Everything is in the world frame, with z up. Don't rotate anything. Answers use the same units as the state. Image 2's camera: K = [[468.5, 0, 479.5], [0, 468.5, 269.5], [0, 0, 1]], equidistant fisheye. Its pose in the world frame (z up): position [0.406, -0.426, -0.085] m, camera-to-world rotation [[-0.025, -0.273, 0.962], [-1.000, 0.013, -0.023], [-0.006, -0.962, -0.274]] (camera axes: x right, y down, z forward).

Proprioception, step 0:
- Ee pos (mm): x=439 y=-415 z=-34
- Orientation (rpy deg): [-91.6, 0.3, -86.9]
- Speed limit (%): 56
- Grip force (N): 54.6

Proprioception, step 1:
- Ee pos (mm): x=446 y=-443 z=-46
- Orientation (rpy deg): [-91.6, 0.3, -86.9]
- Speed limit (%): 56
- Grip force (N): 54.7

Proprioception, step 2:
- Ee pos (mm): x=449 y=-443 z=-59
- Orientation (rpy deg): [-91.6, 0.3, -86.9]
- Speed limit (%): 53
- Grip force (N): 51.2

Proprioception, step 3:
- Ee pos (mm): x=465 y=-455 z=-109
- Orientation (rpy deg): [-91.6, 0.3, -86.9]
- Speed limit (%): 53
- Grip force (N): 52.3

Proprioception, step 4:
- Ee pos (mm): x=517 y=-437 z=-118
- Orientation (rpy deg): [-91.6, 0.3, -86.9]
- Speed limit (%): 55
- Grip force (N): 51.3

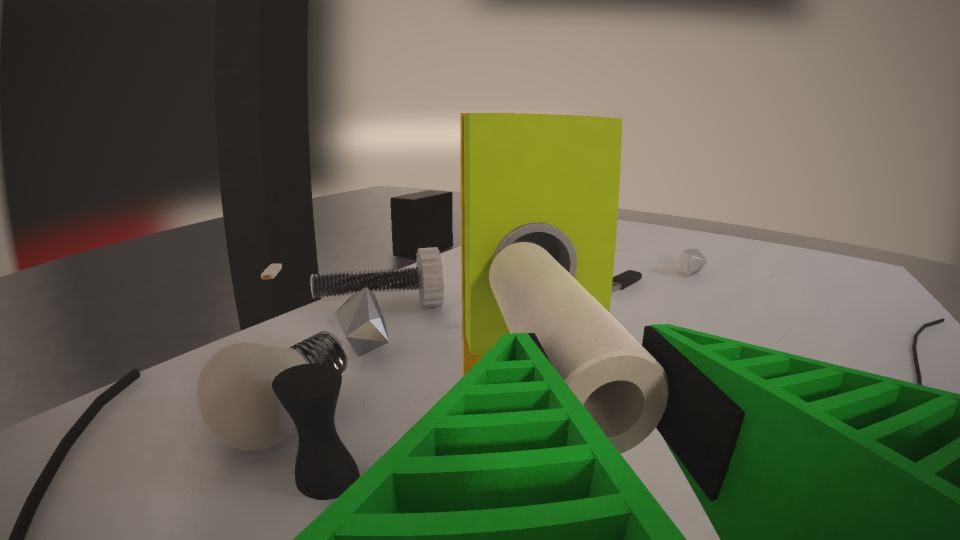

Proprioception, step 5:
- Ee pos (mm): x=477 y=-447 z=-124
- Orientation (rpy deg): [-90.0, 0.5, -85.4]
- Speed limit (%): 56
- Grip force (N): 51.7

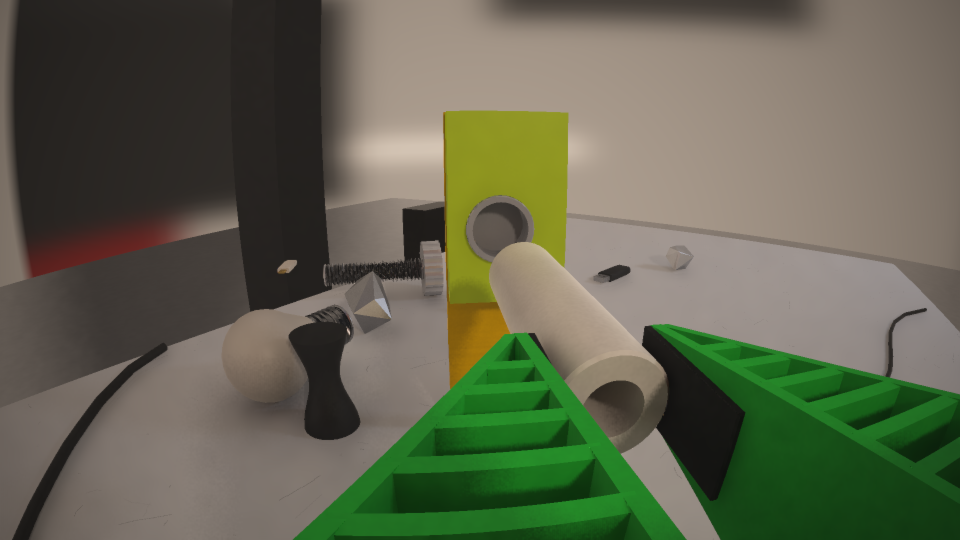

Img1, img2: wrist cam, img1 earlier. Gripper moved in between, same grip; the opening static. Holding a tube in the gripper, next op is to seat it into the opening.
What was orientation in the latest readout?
[-90.0, 0.5, -85.4]

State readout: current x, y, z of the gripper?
x=477 y=-447 z=-124
